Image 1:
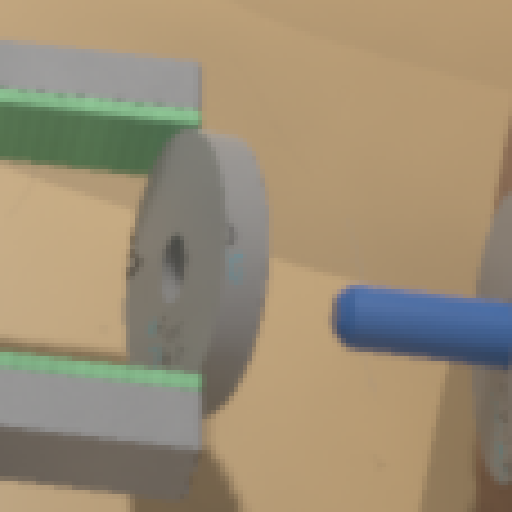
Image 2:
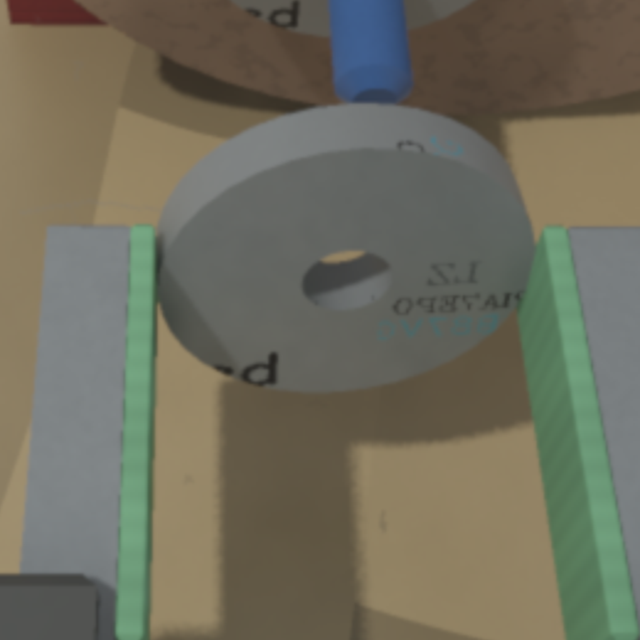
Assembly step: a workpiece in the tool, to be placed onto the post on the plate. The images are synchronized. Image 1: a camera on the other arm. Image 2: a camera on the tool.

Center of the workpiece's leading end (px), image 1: (216, 275)
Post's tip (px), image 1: (334, 315)
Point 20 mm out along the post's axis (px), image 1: (133, 291)
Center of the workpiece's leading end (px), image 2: (338, 233)
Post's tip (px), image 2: (374, 100)
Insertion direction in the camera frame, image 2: [-0.01, -0.79, 0.61]
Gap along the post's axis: 11.5 mm
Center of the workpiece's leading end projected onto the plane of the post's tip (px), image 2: (330, 108)
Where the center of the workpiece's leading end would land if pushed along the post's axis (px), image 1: (331, 288)

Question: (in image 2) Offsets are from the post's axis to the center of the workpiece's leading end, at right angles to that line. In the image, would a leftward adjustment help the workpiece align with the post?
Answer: No

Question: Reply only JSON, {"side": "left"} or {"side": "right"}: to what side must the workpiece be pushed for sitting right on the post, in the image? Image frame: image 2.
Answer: {"side": "right"}

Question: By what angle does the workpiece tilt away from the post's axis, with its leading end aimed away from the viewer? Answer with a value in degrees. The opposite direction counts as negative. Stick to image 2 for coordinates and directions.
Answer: 11

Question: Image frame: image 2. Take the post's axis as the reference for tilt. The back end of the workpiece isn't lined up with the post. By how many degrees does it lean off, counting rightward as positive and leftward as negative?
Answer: +6°

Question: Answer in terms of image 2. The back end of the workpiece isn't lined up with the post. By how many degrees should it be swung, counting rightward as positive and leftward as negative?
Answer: -6°

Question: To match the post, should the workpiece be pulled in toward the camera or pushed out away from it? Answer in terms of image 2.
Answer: Pulled in
